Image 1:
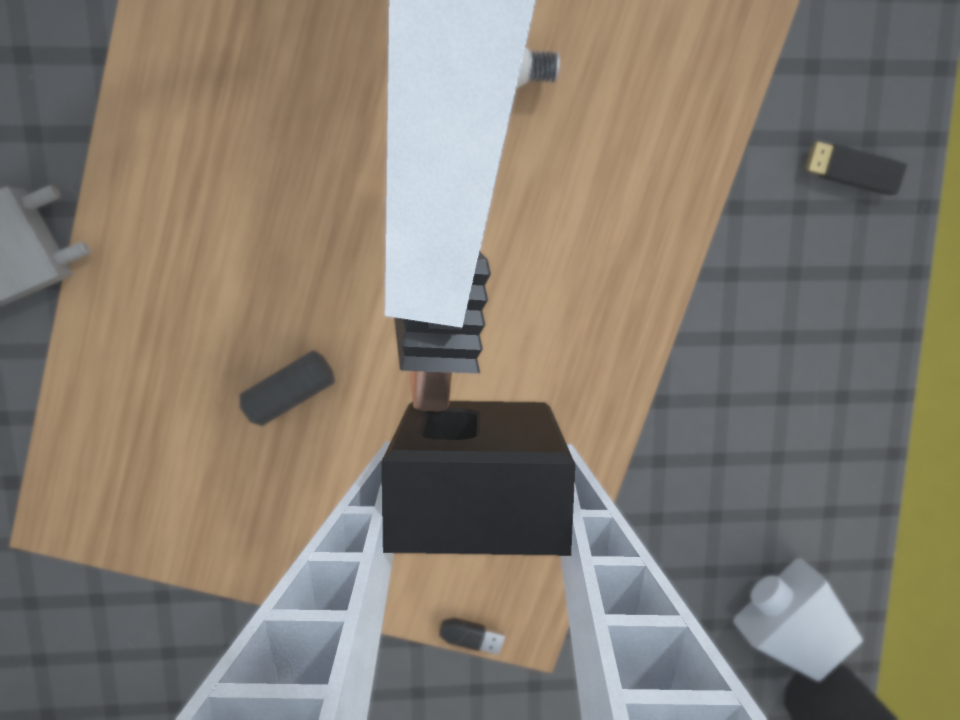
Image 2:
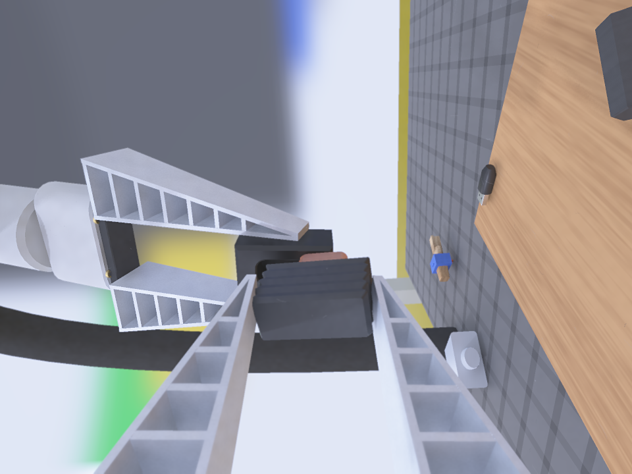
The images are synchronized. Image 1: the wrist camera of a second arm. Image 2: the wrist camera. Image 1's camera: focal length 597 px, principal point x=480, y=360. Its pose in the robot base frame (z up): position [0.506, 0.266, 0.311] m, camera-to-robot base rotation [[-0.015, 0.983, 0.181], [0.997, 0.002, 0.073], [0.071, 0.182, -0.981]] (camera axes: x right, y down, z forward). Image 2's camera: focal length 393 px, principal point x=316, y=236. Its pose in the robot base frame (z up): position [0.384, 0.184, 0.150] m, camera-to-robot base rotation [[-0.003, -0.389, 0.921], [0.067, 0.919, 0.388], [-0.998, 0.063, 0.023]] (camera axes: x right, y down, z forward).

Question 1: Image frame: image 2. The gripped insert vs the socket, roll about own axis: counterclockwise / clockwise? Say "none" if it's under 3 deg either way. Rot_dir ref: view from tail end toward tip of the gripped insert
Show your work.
Across its tip, its midline runs from x=302, y=262 to x=347, y=259
Matched to the socket, that would run from x=302, y=259 to x=347, y=263
So it's rolled about 10° counterclockwise
=> counterclockwise
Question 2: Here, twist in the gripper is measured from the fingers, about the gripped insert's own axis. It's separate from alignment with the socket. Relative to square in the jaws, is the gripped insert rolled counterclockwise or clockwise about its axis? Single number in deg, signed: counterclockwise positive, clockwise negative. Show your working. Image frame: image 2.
Across its tip, its midline runs from x=302, y=262 to x=347, y=259
Square in the fingers, that would run from x=302, y=259 to x=347, y=263
So it's rolled about 11° counterclockwise
=> 11
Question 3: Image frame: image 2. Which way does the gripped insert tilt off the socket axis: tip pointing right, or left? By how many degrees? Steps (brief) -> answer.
Tip at x=324, y=261
30 mm back along its center line: x=314, y=301
If it were straight, that would be at x=326, y=295
The difference has a component of 11.1 px left
At about 2.58 px/mm, that's 11.1 / 2.58 = 4.3 mm
Its tail end leans asin(4.3 / 30) = 8° that way, so its tip points right
=> 8 deg right
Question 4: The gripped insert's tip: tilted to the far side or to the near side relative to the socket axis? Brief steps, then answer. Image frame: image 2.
If it were straight, the gripped insert would be seen about 26° from end-on
It's seen about 32° from end-on
Its tail end leans 32 - 26 = 6° to the far side, so its tip points to the near side
=> near side
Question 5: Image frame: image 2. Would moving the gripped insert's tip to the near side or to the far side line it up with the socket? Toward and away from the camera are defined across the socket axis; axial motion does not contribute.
far side
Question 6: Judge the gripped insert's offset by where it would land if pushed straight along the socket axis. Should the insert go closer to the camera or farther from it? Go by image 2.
Farther
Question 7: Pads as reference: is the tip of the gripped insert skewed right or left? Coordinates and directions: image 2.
right
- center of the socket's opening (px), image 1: x=451, y=422
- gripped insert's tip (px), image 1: x=428, y=395
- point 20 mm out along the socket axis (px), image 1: x=451, y=341
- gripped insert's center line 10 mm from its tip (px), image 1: x=430, y=360
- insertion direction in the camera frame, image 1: [-0.01, 0.98, 0.18]
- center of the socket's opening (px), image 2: x=283, y=273
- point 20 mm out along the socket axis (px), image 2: x=280, y=295
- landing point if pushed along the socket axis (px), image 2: x=324, y=259
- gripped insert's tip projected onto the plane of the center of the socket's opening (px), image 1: x=428, y=402
